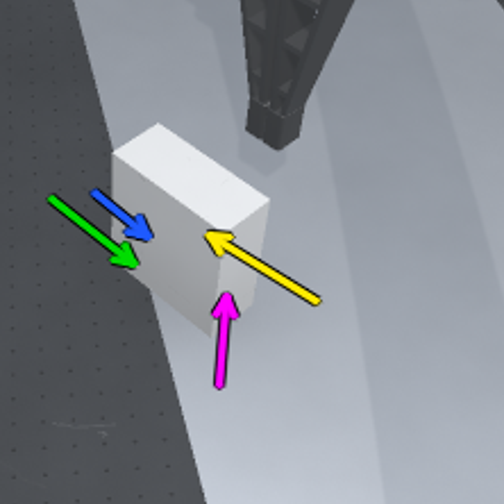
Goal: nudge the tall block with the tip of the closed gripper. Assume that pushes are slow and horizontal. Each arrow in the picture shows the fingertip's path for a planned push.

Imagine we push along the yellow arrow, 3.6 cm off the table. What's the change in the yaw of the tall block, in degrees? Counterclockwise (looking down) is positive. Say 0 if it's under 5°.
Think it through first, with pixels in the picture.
The push goes from (316, 301) to (209, 235).
In the picture, it goes mostly left.
The center of mass is at (184, 231). Projected to the push's height, it's at (185, 220).
The push's line passes through the center of mass.
Pushing left, through the center of mass, slides it with almost no turn.
Answer: 0
